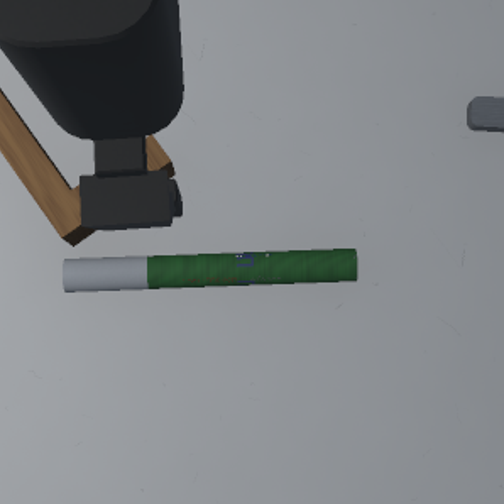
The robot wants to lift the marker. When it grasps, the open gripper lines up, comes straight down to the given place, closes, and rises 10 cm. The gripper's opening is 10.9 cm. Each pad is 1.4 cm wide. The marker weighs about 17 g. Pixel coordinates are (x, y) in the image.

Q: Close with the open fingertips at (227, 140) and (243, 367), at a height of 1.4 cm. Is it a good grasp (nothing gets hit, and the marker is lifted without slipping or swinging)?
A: No
